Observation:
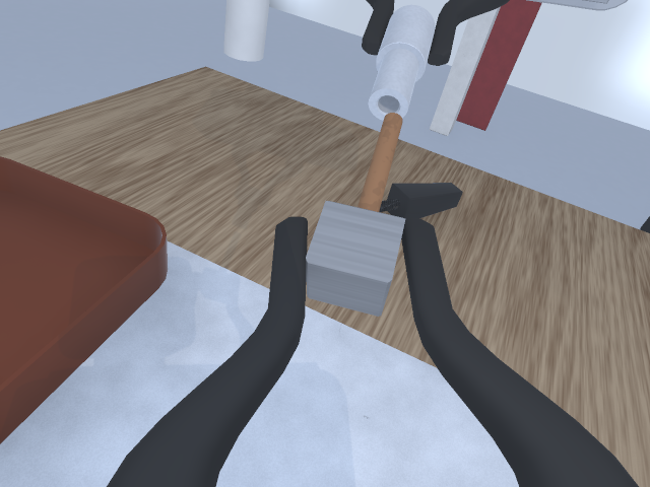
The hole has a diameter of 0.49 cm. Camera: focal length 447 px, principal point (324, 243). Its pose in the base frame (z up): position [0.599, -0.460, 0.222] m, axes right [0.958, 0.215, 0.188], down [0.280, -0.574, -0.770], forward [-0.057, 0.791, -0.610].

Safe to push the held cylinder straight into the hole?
Not yet. Shift the held cylinder 2.0 mm to the left and 2.6 mm further from the camera. Then push it straight in.
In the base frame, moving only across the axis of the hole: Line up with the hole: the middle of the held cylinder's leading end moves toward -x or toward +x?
-x
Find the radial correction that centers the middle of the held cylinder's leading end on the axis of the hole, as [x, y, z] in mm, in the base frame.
[-2.0, 0.9, -2.4]
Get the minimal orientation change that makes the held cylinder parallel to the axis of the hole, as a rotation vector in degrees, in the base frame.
[0, 0, 0]
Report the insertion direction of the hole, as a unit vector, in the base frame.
[0.00, 0.93, 0.36]
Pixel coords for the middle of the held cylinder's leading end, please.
(393, 120)
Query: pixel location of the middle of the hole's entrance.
(388, 105)
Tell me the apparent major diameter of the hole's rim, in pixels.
22 px
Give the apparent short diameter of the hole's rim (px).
17 px
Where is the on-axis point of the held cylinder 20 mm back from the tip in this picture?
(373, 190)
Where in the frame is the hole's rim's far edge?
(385, 114)
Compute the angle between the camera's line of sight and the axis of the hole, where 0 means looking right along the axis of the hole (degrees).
40 degrees
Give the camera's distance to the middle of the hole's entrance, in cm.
10.7 cm
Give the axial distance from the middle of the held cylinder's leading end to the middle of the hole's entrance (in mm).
7.0 mm
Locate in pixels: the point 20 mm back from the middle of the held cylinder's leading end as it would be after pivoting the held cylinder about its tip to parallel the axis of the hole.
(373, 190)
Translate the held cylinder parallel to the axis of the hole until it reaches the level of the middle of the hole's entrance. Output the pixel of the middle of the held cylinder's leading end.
(399, 99)
